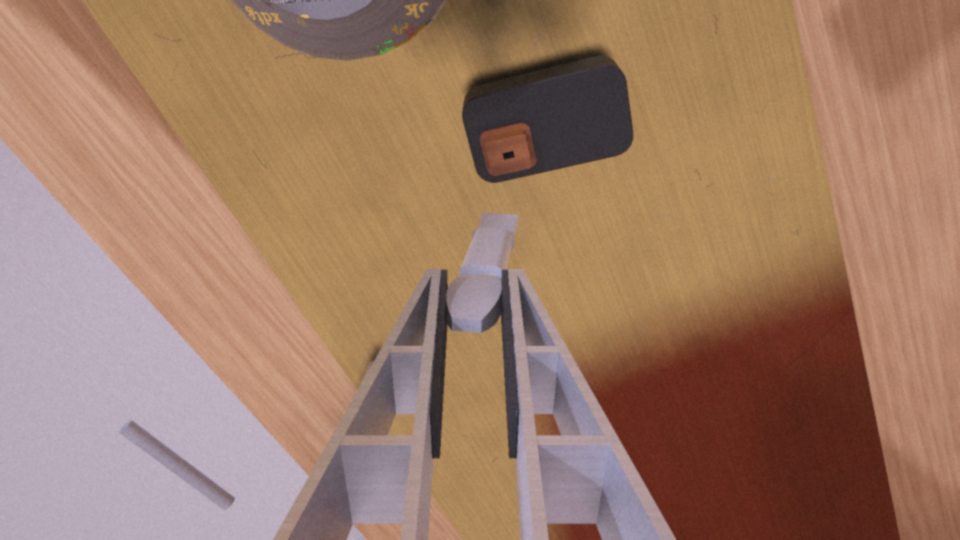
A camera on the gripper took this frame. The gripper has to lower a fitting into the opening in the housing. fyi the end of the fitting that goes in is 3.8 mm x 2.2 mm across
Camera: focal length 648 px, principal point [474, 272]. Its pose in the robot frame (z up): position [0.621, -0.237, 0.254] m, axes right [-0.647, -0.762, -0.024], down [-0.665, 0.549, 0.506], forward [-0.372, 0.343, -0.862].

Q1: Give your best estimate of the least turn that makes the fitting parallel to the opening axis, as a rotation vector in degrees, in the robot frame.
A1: [-2, -11, 0]

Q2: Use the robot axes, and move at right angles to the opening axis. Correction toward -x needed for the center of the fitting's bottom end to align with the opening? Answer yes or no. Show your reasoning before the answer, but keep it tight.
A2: Move to the right ≈ 3.5 mm, along [-0.60, -0.80, 0.00]
Move away from the viewer ≈ -1.2 mm, along [-0.80, 0.60, 0.00]
x: 3.5 × -0.6 + -1.2 × -0.8 = -1.1 mm
Answer: Yes

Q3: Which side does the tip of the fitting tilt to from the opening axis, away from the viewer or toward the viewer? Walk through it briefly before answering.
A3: Tip at [500, 216]
50 mm back along its center line: [483, 273]
If it were straight, that would be at [502, 306]
The difference has a component of 32.3 px toward the viewer
At about 3.58 px/mm, that's 32.3 / 3.58 = 9.0 mm
Its tail end leans asin(9.0 / 50) = 10° that way, so its tip points away from the viewer
Answer: Away

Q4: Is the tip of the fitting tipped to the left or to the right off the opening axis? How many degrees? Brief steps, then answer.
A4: Tip at [500, 216]
50 mm back along its center line: [483, 273]
If it were straight, that would be at [502, 306]
The difference has a component of 18.0 px to the left
At about 4.21 px/mm, that's 18.0 / 4.21 = 4.3 mm
Its tail end leans asin(4.3 / 50) = 5° that way, so its tip points to the right
Answer: Right, 5°

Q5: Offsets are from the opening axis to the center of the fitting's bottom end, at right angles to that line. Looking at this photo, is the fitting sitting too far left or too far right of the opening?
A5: It's sitting too far left.

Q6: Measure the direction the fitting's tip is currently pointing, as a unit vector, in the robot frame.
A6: [-0.20, 0.04, -0.98]

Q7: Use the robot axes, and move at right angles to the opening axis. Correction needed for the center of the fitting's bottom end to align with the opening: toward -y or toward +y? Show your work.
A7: Move to the right ≈ 3.5 mm, along [-0.60, -0.80, 0.00]
Move away from the viewer ≈ -1.2 mm, along [-0.80, 0.60, 0.00]
y: 3.5 × -0.8 + -1.2 × 0.6 = -3.5 mm
Answer: -y

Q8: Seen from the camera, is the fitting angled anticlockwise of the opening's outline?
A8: No

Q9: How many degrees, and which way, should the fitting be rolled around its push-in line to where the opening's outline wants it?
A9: 14° counterclockwise.
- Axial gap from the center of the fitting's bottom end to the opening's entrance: 50.1 mm
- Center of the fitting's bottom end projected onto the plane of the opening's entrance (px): [499, 158]
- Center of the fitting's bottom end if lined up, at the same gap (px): [512, 212]
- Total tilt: 12°
